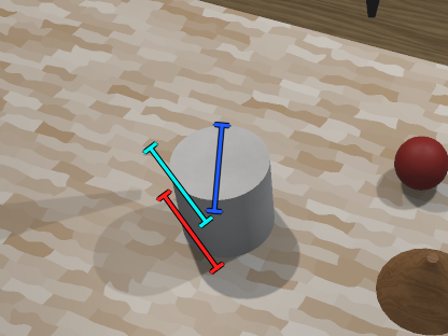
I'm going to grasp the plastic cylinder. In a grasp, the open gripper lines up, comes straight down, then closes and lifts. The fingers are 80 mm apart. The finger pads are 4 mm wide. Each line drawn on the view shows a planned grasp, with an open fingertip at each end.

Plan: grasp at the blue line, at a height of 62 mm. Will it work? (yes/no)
yes
